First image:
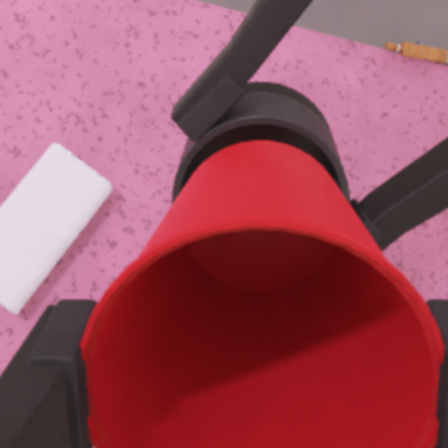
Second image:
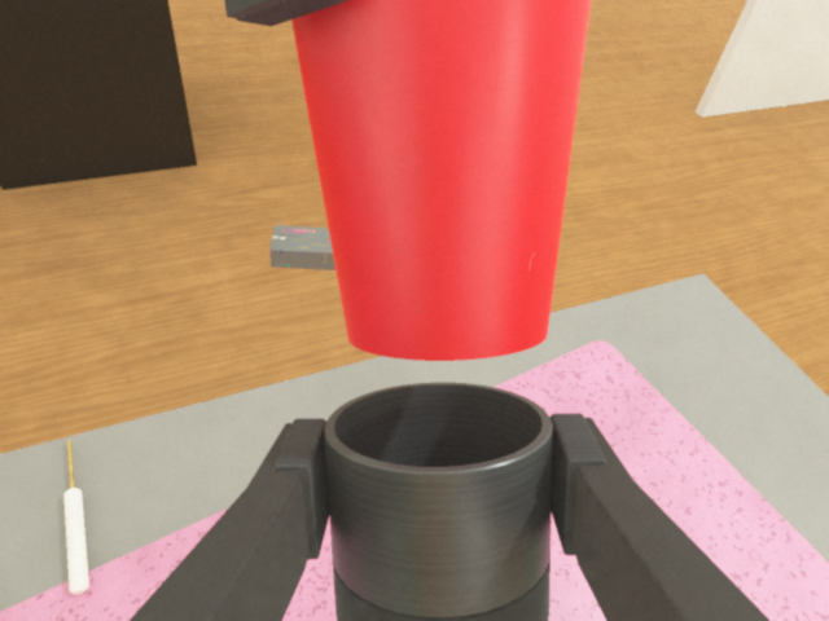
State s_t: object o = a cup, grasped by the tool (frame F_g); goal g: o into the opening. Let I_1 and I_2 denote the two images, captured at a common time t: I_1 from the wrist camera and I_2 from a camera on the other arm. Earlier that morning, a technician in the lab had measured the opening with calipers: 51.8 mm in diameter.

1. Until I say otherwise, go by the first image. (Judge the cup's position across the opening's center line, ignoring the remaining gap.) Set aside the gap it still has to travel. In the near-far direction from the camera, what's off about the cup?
It's too near the camera.
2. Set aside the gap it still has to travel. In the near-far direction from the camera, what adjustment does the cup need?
Move it farther from the camera.
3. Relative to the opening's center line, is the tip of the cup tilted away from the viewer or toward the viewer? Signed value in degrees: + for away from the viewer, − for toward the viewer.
-1
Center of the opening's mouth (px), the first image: (260, 202)
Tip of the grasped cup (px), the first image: (260, 219)
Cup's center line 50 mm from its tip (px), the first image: (260, 305)
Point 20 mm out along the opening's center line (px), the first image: (260, 227)
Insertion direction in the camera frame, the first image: [0.04, -0.30, 0.95]
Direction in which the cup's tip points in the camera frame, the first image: [0.04, -0.31, 0.95]
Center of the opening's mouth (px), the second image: (437, 419)
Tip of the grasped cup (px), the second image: (447, 332)
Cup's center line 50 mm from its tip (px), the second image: (441, 115)
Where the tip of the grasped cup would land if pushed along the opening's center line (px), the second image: (448, 422)
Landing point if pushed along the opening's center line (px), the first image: (260, 191)
